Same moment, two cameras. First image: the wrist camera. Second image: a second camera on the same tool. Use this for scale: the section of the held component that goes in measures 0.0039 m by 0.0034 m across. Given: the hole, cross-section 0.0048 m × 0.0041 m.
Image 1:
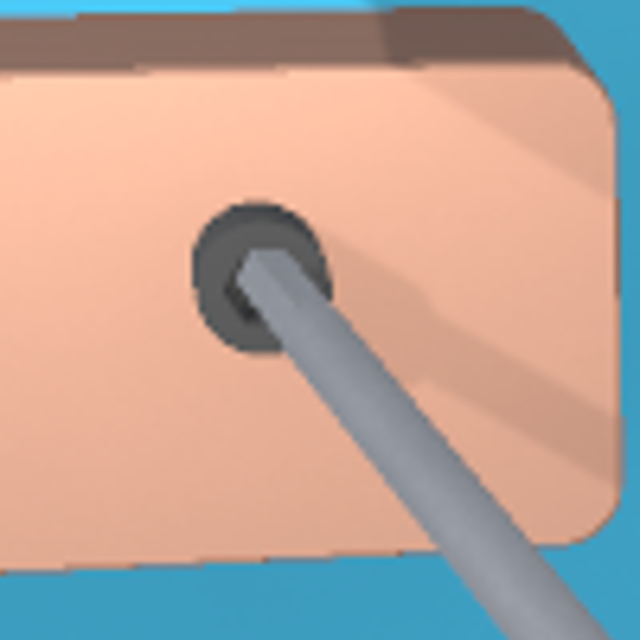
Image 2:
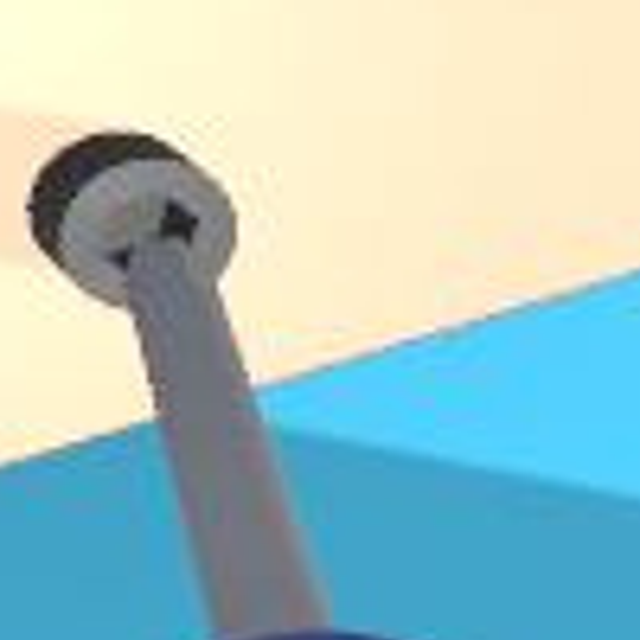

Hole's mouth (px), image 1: (263, 289)
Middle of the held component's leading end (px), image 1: (267, 275)
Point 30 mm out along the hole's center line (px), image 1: (296, 421)
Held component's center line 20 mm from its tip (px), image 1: (362, 394)
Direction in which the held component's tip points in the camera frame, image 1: [-0.40, -0.46, 0.80]
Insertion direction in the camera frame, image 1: [-0.21, -0.38, 0.90]
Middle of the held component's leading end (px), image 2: (165, 271)
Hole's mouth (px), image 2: (148, 236)
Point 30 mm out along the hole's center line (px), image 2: (376, 434)
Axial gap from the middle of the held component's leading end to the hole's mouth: 2.0 mm
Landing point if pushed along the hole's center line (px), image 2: (152, 259)
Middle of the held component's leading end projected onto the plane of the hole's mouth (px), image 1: (265, 268)

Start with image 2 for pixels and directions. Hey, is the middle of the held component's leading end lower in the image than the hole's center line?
Yes

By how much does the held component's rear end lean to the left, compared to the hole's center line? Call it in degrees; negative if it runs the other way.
13.0

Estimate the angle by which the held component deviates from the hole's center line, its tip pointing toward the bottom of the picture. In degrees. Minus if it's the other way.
1.1

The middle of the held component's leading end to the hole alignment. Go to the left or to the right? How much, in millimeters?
0.4 mm left

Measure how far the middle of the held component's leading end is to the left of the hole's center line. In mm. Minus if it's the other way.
-0.4

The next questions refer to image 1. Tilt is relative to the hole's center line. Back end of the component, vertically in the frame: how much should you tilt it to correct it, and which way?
6.6°, up

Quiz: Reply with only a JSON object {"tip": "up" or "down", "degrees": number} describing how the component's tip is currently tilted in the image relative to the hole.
{"tip": "up", "degrees": 6.6}
